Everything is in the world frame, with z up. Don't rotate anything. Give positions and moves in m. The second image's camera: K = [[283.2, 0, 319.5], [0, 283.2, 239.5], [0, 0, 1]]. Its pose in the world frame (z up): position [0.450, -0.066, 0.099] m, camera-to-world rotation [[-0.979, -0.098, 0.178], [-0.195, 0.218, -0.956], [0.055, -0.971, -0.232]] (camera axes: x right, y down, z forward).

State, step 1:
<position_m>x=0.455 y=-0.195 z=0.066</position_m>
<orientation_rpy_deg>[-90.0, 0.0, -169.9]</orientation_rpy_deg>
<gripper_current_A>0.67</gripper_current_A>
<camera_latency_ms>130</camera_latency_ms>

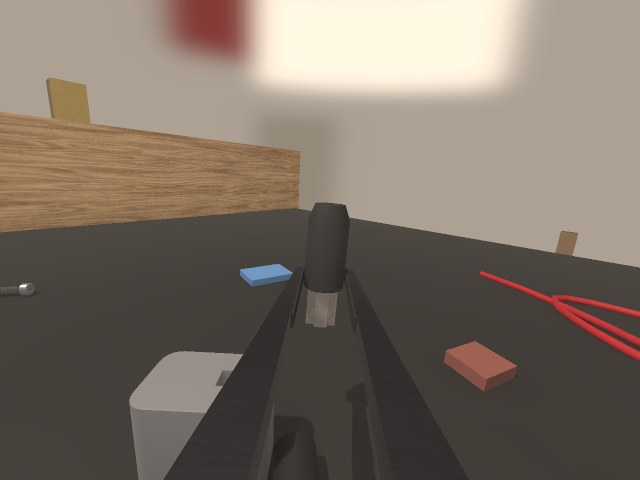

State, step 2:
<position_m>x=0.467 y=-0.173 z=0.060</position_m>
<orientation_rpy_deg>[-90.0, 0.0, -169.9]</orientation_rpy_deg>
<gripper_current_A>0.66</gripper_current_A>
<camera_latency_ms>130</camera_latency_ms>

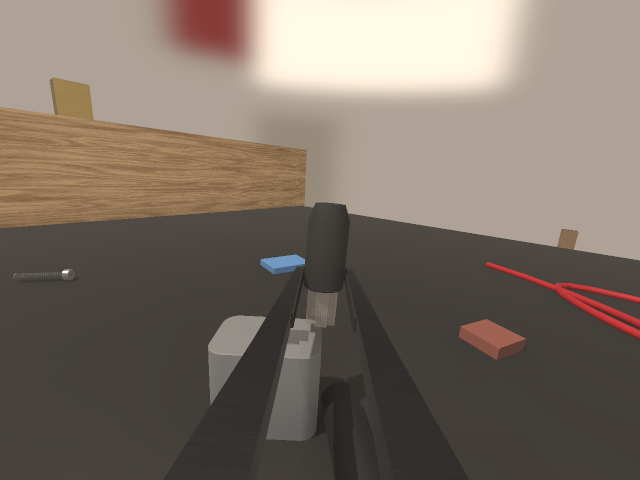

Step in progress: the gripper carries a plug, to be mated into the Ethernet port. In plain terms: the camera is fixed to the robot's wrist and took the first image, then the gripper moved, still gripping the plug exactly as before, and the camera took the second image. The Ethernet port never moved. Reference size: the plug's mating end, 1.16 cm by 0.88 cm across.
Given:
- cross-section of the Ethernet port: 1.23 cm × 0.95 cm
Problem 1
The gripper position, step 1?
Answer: x=0.455 y=-0.195 z=0.066
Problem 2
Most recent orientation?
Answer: [-90.0, 0.0, -169.9]
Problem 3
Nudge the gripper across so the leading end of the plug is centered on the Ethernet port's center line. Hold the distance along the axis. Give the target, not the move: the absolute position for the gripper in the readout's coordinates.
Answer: x=0.476 y=-0.166 z=0.060
